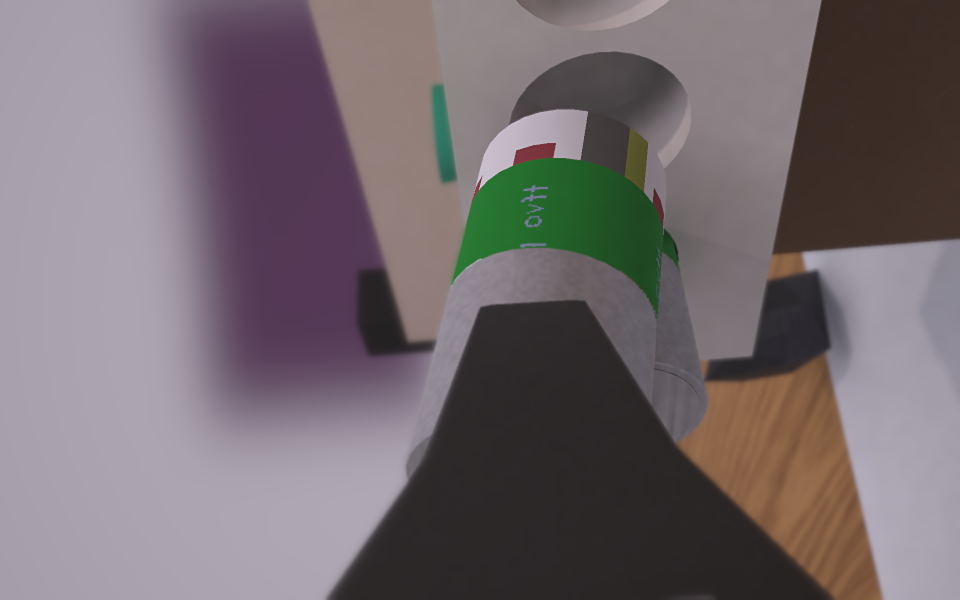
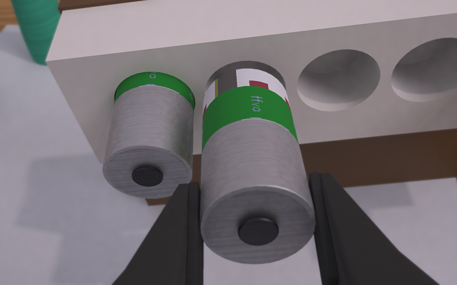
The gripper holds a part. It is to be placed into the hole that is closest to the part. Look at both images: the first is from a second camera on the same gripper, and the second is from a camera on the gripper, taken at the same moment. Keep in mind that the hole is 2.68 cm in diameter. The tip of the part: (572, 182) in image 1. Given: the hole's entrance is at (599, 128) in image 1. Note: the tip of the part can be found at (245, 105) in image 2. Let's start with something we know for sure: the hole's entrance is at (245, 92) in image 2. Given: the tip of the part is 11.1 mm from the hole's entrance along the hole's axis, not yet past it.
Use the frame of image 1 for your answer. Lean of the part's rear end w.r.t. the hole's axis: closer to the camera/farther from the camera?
Closer
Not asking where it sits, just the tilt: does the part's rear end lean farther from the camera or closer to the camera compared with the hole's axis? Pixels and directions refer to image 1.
Closer
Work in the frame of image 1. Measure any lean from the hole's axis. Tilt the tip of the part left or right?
Left
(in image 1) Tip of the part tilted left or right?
Right
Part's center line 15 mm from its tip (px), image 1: (559, 259)
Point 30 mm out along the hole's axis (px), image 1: (625, 279)
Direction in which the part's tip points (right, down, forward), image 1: [0.17, -0.74, 0.65]
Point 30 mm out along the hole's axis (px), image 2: (250, 164)
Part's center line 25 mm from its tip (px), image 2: (250, 157)
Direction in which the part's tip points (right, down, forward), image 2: [-0.03, -0.61, 0.79]
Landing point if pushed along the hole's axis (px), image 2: (243, 81)
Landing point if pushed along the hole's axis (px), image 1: (565, 131)
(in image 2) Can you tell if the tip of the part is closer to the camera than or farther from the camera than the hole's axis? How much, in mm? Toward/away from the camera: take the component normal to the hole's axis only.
5.0 mm closer
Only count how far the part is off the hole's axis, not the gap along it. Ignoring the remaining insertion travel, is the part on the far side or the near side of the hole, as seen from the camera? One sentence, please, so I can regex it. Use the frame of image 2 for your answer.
It is on the near side.
